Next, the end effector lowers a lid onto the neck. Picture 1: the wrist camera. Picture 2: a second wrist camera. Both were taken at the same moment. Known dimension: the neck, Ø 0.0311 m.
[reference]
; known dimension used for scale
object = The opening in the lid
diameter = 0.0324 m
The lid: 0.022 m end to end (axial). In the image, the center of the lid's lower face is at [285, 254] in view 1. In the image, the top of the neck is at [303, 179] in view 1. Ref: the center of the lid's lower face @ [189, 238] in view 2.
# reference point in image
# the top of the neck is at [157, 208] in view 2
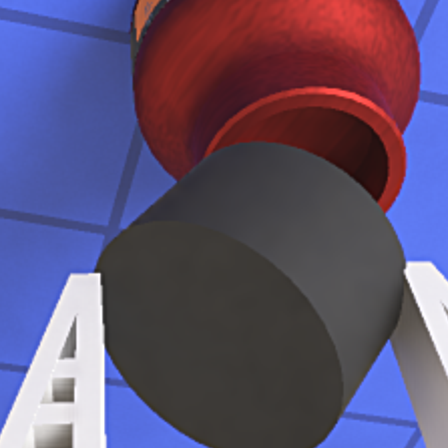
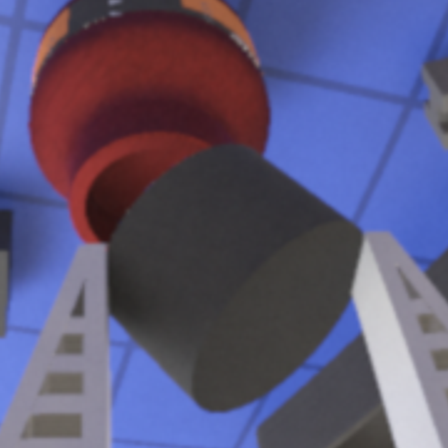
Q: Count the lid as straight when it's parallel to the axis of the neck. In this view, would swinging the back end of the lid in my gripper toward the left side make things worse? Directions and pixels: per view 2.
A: No
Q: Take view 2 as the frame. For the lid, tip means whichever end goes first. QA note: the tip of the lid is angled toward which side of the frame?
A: Left
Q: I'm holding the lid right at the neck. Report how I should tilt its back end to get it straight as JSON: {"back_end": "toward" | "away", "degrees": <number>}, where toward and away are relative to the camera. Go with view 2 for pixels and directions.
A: {"back_end": "toward", "degrees": 7}
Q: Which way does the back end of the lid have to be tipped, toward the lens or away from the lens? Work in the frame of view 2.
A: Toward the lens
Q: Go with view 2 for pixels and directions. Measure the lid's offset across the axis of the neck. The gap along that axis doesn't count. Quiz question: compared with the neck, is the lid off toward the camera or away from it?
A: Toward it
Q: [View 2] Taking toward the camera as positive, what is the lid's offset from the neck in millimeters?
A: 3.2 mm
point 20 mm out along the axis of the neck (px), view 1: [330, 267]
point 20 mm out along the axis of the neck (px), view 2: [163, 287]
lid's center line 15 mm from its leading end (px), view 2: [251, 293]
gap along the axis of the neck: 12.8 mm
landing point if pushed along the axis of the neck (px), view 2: [183, 190]
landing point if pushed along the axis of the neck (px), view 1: [271, 199]
